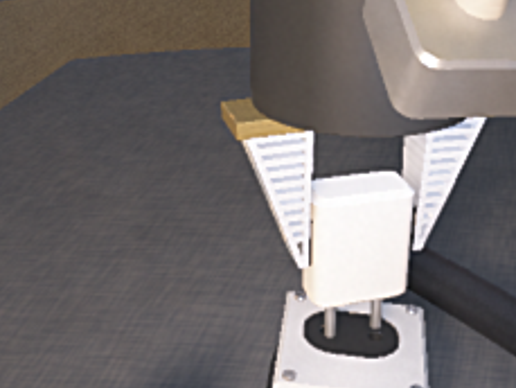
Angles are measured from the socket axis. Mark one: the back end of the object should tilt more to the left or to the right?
right

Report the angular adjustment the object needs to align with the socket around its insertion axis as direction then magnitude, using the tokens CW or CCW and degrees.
CW 22

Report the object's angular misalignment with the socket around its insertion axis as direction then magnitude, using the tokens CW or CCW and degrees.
CCW 22

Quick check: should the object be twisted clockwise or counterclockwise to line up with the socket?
clockwise
